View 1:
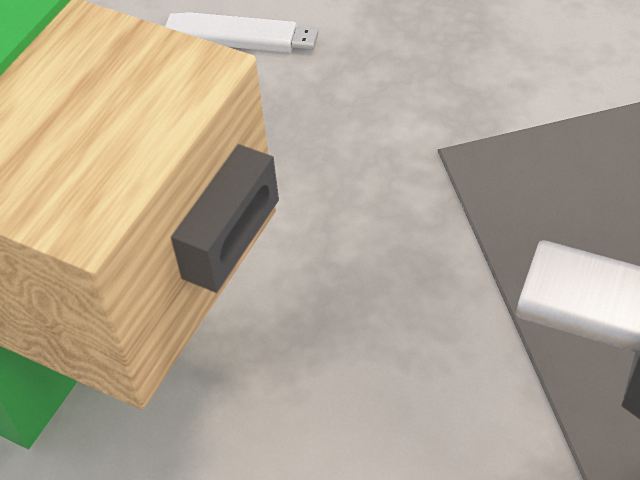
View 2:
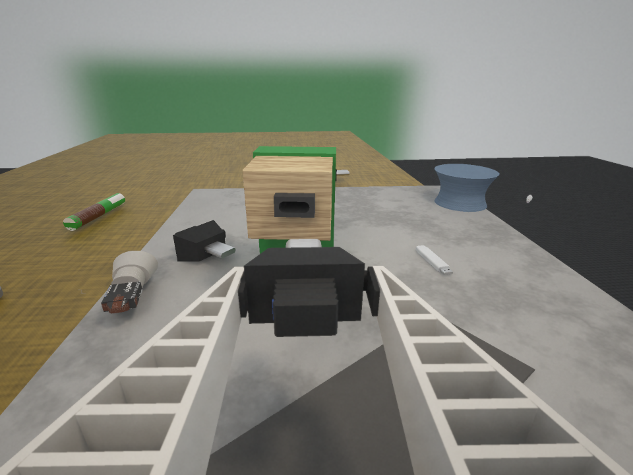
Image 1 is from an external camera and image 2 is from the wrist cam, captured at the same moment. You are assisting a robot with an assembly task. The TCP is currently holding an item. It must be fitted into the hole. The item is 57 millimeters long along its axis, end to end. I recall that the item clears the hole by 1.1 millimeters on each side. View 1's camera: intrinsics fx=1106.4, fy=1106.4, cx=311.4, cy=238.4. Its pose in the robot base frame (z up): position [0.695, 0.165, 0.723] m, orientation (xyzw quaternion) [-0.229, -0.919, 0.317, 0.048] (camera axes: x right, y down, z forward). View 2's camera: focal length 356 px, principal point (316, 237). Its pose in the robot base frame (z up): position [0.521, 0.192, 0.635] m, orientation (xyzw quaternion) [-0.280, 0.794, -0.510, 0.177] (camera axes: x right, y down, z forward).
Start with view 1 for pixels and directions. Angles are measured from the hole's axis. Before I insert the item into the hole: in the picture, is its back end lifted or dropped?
Lifted

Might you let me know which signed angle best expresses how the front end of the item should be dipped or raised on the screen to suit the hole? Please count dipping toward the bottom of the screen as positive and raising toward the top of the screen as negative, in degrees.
-4°

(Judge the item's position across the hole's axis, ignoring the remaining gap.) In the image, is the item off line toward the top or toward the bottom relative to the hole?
Toward the top

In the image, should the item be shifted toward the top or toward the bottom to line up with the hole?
Toward the bottom

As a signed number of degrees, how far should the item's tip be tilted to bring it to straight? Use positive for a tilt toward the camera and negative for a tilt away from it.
-3°

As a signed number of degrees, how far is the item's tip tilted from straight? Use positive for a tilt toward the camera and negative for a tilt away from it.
+3°

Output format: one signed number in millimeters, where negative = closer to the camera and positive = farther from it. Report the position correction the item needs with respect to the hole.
-4.9

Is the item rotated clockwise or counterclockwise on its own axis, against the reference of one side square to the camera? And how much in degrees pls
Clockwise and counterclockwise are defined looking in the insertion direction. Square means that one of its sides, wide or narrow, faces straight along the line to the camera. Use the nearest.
clockwise, 36°
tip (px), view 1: (528, 277)
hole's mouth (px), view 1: (245, 224)
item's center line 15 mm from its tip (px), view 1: (613, 301)
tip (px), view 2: (303, 243)
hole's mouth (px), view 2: (294, 207)
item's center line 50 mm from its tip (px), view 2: (305, 308)
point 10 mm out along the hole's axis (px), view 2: (292, 213)
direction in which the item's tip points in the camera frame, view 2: [-0.05, -0.42, 0.90]
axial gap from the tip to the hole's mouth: 51.4 mm
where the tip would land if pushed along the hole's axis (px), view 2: (310, 206)
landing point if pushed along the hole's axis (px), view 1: (270, 183)
